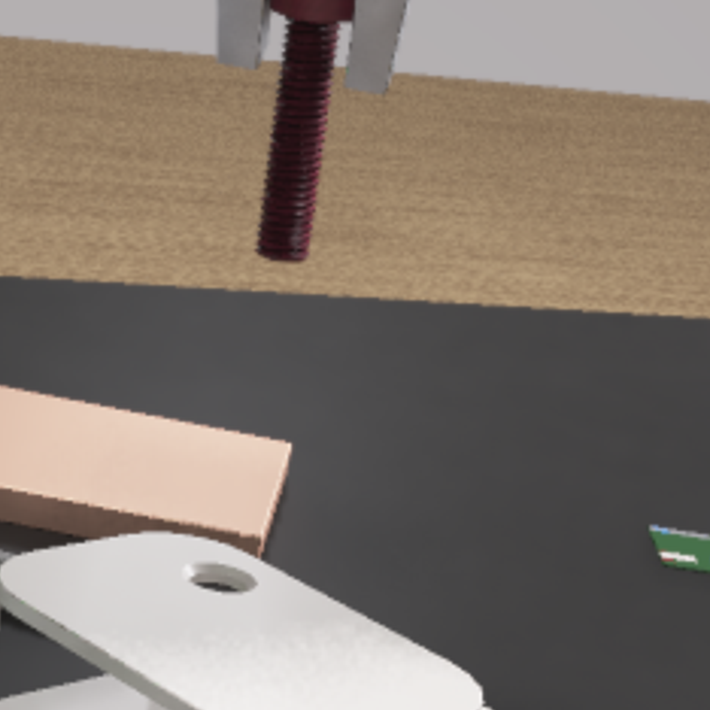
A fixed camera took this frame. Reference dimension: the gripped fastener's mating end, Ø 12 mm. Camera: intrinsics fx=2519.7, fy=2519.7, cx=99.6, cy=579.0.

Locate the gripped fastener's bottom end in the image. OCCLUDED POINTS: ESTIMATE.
(281, 255)

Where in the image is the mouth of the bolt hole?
(219, 577)

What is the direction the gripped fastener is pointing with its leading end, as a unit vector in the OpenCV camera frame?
[-0.10, 0.91, 0.40]

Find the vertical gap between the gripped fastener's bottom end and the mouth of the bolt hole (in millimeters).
74 mm

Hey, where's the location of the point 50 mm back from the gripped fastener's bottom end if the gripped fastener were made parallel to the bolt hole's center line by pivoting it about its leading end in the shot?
(323, 21)

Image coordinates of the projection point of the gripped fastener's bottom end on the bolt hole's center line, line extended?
(277, 259)

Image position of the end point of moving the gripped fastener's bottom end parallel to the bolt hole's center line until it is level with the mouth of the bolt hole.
(224, 570)

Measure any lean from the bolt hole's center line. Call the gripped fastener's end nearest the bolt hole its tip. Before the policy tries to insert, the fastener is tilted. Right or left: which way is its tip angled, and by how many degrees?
Right, 2 degrees

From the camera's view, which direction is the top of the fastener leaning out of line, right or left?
Left

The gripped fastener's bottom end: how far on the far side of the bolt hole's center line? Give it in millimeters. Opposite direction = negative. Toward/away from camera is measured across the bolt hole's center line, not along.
+5

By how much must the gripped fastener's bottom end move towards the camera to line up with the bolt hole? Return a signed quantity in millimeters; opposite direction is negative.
+5

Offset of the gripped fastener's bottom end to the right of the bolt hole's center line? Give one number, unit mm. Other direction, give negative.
+1

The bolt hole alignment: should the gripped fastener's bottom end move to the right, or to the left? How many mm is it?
Left, 1 mm
